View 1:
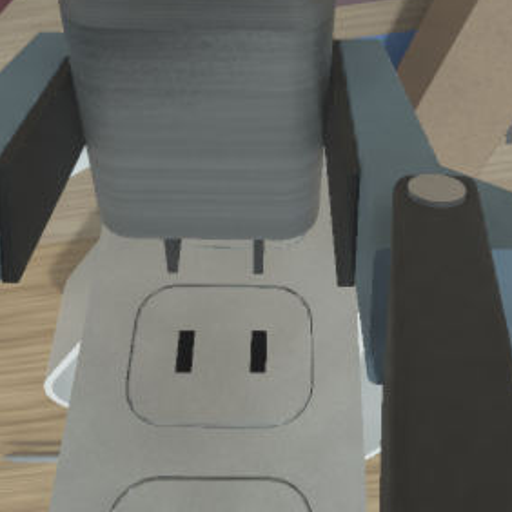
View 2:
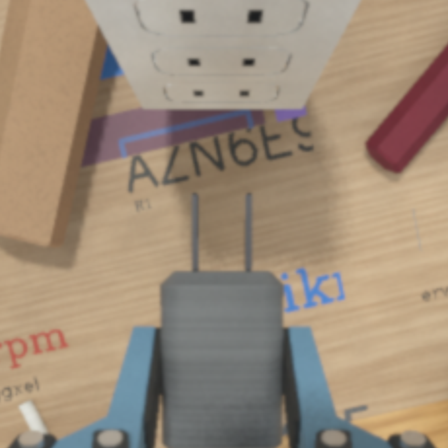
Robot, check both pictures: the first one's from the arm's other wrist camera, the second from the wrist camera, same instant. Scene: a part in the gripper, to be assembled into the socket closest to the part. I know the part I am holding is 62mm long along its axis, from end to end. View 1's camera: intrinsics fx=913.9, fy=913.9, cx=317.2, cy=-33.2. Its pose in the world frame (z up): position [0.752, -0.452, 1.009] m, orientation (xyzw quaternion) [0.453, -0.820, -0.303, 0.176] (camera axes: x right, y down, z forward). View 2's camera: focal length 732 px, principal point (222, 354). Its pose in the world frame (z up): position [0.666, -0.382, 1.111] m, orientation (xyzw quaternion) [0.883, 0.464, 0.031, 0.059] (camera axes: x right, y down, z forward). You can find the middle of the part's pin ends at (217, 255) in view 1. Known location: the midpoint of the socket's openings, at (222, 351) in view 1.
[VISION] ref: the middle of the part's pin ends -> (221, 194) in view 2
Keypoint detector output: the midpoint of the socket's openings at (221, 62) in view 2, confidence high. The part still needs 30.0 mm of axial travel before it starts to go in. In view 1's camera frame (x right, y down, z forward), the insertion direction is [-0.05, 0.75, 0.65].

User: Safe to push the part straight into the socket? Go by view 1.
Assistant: Yes. It's lined up and straight, so slide it straight in.
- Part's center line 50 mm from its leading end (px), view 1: (205, 21)
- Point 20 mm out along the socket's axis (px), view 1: (219, 291)
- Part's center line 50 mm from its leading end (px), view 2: (222, 400)
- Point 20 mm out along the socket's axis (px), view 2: (221, 150)
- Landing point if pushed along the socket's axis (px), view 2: (221, 62)
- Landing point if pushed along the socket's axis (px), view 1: (221, 350)
